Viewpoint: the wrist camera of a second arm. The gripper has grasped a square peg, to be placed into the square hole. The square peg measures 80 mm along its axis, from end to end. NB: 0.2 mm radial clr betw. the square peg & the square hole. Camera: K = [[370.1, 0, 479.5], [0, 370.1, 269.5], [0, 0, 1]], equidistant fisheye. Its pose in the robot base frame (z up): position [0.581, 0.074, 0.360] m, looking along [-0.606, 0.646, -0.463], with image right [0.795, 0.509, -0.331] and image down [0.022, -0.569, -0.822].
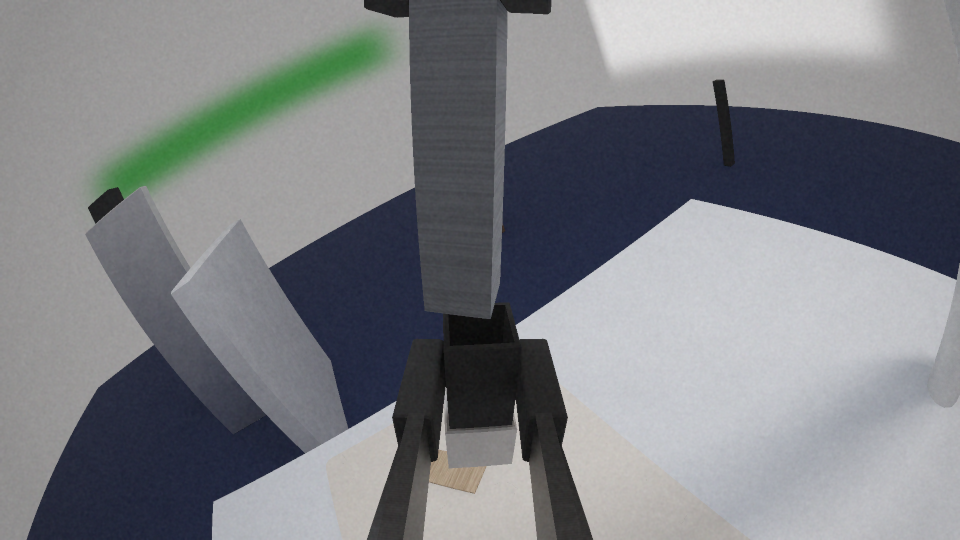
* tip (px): (464, 296)
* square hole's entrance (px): (479, 323)
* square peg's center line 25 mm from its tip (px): (462, 207)
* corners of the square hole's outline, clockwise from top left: (448, 307), (505, 304), (514, 342), (449, 345)
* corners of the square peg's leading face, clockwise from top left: (442, 276), (499, 282), (490, 319), (424, 311)
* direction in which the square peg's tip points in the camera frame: [-0.01, 0.86, 0.51]
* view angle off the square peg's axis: 55.4 deg
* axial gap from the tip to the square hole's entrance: 9.5 mm
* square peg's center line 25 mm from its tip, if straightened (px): (463, 207)
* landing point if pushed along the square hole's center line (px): (464, 324)
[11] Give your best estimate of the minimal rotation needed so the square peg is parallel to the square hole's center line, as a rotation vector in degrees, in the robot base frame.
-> [0, 0, 0]
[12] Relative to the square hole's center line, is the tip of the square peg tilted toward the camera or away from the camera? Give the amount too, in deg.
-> 0.0 deg
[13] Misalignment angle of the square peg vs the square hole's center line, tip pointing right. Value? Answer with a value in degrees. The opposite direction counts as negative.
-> 0.3
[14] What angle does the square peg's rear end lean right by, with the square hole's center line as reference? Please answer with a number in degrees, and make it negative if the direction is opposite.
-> -0.3
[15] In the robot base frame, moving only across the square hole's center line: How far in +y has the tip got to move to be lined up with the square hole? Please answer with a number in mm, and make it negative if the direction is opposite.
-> 2.2
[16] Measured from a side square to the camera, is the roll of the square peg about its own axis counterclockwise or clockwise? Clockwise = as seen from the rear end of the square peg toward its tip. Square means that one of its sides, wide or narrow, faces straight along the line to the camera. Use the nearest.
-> clockwise
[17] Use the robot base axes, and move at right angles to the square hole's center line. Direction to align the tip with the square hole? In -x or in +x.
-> +x
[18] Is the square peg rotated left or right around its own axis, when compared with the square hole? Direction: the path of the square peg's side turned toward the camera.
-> left
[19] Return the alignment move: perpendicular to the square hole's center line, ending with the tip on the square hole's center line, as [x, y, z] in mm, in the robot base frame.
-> [3.1, 2.2, -1.4]
